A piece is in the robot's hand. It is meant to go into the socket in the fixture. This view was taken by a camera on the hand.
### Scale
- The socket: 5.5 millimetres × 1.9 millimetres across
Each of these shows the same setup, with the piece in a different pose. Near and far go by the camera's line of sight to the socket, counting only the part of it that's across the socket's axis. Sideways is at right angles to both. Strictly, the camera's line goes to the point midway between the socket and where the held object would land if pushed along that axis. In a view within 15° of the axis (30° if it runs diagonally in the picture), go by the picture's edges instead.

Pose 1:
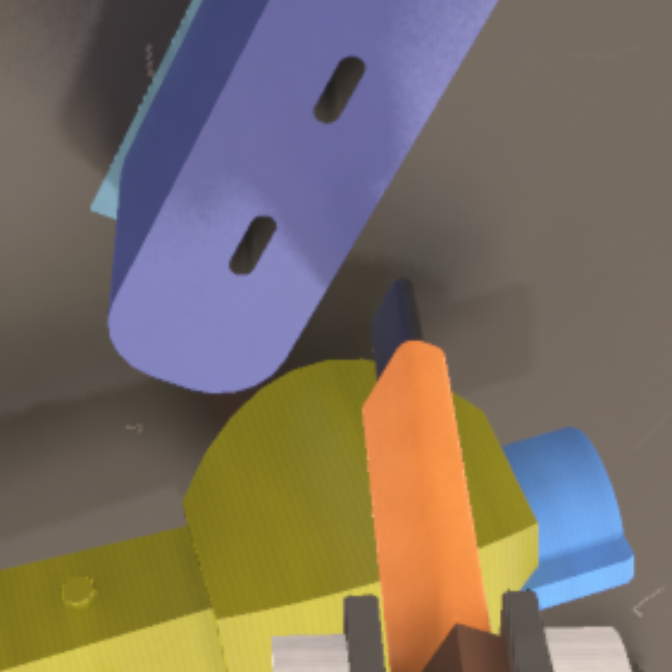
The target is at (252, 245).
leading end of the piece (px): (392, 304)
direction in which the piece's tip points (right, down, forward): [-0.01, -0.52, 0.85]

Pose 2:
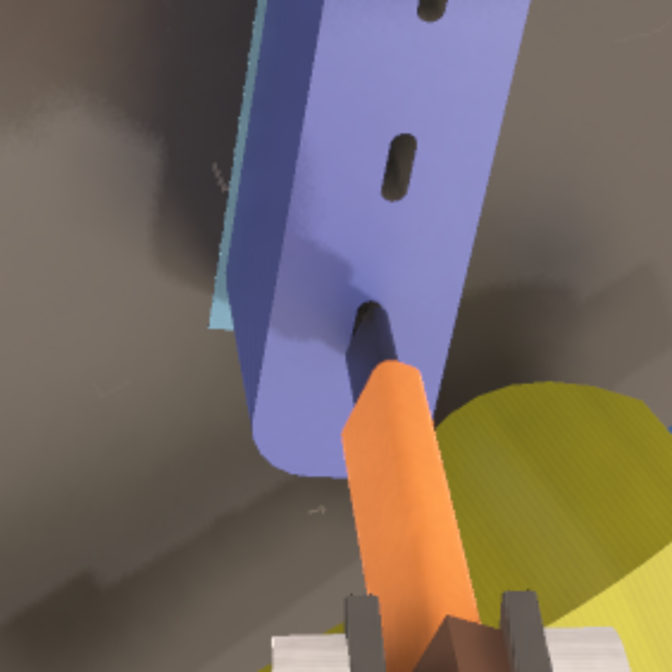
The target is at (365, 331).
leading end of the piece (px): (366, 334)
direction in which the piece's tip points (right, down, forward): [-0.05, -0.45, 0.89]

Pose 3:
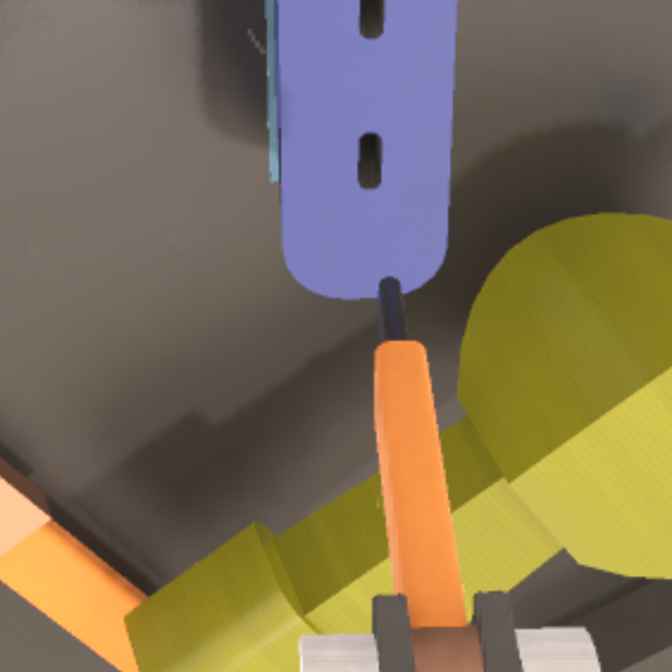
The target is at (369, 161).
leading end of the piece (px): (388, 304)
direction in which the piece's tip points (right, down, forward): [-0.01, -0.52, 0.85]

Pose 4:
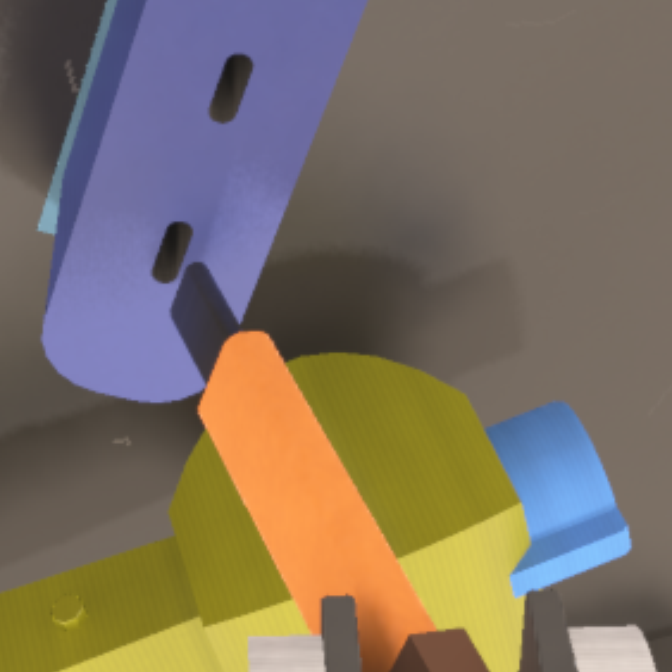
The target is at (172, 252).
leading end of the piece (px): (187, 289)
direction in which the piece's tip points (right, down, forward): [-0.38, -0.57, 0.73]

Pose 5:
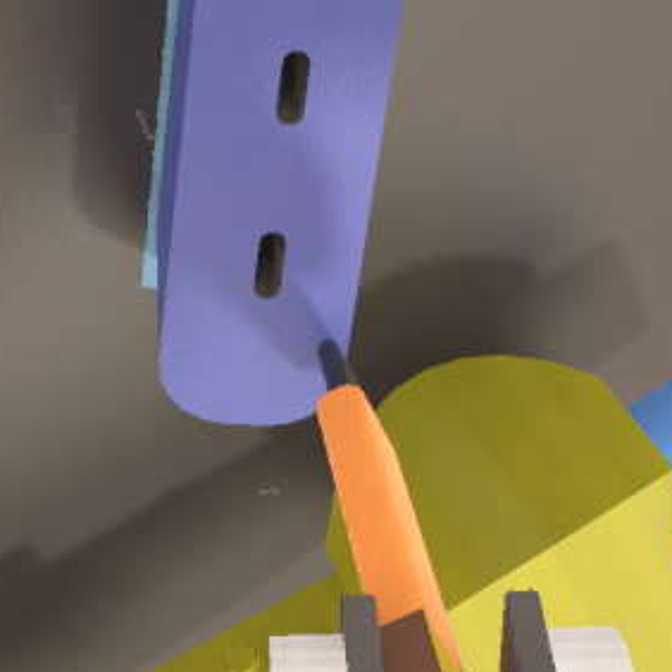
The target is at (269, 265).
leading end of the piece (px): (337, 367)
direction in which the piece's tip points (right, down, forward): [-0.10, -0.37, 0.92]

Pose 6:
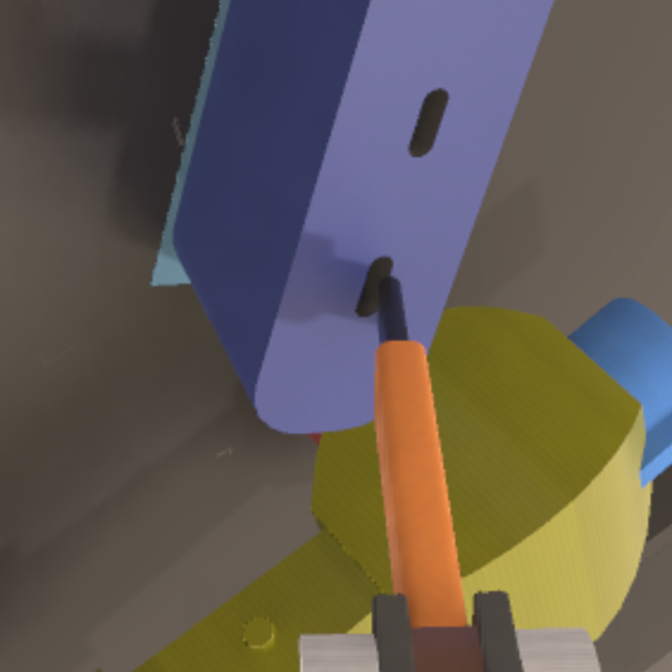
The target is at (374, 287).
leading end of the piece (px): (388, 304)
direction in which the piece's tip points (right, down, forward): [-0.01, -0.52, 0.85]
